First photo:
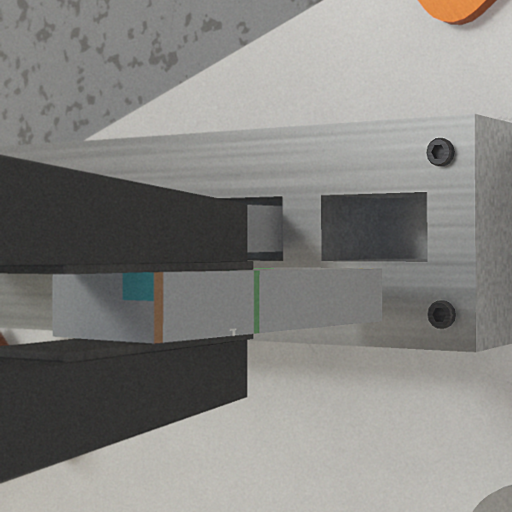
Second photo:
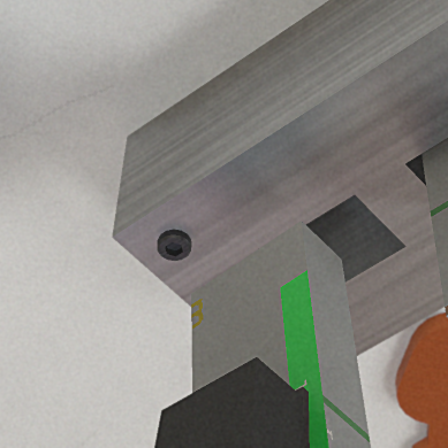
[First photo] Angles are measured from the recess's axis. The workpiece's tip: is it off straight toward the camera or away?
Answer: Toward, by 3°.

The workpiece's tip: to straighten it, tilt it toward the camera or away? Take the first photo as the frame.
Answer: Away, by 3°.

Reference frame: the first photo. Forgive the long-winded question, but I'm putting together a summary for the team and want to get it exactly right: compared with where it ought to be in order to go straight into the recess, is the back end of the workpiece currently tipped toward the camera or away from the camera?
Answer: Away

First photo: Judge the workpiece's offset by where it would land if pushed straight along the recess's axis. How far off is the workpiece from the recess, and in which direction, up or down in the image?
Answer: 9.8 mm down

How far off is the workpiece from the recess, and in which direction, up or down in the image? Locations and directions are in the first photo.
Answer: 9.8 mm down

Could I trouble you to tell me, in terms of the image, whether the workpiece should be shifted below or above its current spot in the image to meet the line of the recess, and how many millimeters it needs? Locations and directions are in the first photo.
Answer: Above, 9.8 mm
